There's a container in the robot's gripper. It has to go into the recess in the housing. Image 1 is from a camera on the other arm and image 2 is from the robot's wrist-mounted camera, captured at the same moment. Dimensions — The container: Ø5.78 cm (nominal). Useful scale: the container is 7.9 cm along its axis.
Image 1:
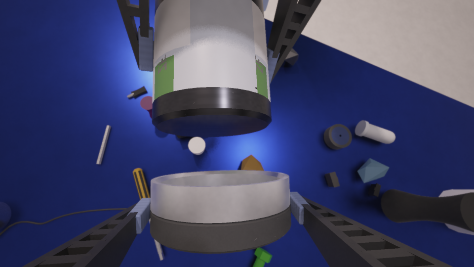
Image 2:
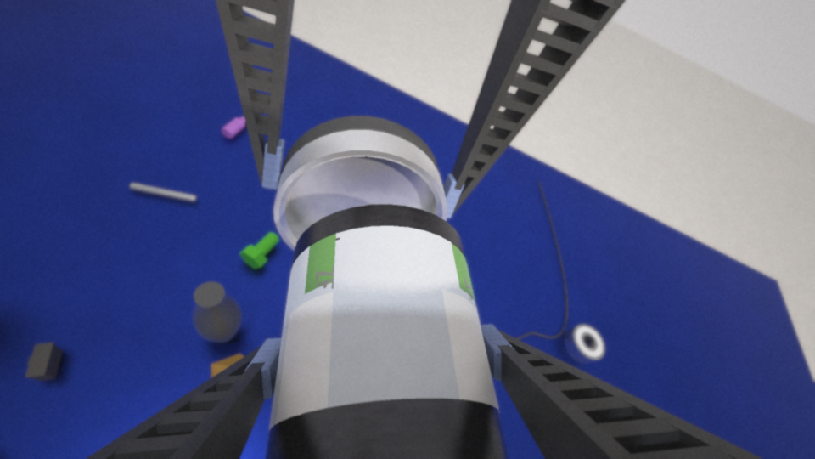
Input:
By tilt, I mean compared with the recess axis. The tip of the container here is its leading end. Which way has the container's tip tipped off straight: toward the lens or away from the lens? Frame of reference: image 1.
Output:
Toward the lens, by 4.6°.
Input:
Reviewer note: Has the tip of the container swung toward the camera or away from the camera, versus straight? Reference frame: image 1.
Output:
The tip has swung 4.6° toward the camera.
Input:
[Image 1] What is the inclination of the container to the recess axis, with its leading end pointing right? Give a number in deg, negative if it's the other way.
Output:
0.7
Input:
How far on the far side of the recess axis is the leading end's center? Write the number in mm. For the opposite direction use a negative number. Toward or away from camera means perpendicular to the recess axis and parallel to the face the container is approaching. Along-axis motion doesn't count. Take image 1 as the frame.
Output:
-9.1
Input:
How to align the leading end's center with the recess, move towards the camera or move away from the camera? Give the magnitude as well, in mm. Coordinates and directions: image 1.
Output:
Away, 9.1 mm
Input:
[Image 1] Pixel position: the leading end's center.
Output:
(213, 128)
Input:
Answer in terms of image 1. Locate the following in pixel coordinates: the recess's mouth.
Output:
(221, 175)
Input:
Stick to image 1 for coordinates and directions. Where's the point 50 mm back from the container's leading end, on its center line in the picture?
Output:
(211, 38)
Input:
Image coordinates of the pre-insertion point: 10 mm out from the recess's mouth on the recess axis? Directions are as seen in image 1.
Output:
(221, 157)
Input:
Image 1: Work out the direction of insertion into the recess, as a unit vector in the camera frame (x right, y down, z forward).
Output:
[0.02, 1.00, -0.09]
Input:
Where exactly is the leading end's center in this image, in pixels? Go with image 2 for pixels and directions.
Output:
(380, 255)
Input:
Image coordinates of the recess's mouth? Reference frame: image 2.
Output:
(363, 222)
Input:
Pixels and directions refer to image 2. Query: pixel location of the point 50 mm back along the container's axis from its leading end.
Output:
(386, 411)
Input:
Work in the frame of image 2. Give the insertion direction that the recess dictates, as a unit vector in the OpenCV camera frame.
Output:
[-0.10, -0.73, 0.68]
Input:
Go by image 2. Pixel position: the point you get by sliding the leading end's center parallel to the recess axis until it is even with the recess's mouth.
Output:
(377, 207)
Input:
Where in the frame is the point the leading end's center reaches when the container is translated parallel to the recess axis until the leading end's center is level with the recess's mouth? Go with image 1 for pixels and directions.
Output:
(214, 178)
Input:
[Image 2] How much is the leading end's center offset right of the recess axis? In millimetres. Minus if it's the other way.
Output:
5.8
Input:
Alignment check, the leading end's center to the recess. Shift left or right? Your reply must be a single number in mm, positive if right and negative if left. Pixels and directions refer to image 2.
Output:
-5.8
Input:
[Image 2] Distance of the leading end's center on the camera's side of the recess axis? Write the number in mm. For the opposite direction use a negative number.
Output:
7.9
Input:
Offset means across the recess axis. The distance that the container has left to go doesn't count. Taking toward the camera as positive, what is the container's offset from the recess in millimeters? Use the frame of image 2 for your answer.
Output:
7.9 mm
